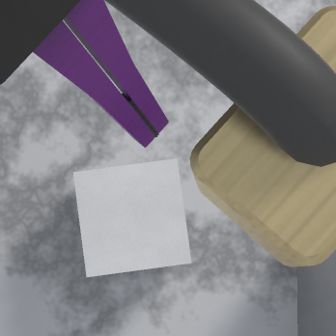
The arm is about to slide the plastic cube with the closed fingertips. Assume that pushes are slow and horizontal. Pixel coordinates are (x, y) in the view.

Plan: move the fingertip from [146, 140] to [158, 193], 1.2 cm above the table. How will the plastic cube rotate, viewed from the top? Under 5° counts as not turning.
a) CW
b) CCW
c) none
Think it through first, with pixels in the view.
In the view, it goes mostly down.
The center of mass is at [132, 216].
The push's line passes right of the center of mass.
Pushing down, right of the center of mass, turns it clockwise.
Answer: a
